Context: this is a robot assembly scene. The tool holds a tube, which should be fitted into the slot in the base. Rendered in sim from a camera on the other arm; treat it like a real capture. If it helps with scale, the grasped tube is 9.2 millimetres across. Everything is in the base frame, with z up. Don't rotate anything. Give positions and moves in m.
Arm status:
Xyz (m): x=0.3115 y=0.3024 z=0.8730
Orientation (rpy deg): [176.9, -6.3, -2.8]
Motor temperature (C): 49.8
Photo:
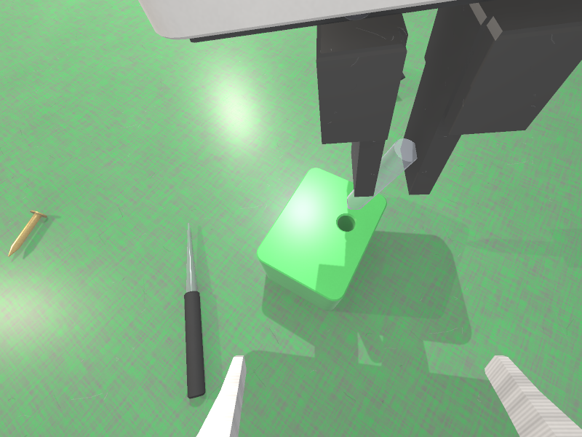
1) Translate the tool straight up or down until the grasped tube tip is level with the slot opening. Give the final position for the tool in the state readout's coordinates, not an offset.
x=0.3115 y=0.3024 z=0.8612
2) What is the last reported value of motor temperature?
49.8 C
